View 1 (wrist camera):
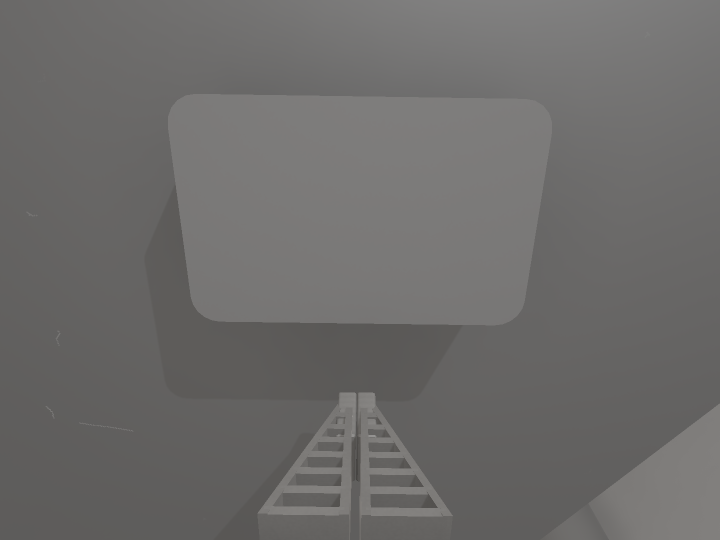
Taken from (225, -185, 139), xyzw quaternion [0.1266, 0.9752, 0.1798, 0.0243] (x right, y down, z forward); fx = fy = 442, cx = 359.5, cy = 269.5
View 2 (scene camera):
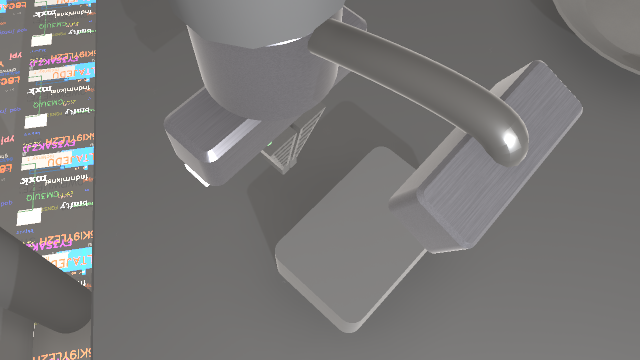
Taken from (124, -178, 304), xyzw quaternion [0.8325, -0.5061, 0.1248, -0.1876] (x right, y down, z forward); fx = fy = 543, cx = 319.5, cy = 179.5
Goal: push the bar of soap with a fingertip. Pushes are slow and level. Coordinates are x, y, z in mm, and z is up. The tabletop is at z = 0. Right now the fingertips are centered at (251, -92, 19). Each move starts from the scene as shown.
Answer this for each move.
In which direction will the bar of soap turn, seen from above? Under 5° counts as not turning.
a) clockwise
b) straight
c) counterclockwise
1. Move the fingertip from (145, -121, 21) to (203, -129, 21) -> a
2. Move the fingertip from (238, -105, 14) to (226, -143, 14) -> c
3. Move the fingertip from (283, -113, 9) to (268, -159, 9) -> a
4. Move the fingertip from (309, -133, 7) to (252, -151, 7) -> b
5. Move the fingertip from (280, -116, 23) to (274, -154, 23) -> a
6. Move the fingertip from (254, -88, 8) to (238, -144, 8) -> b
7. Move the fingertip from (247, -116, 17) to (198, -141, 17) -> c
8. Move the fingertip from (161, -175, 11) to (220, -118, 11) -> a
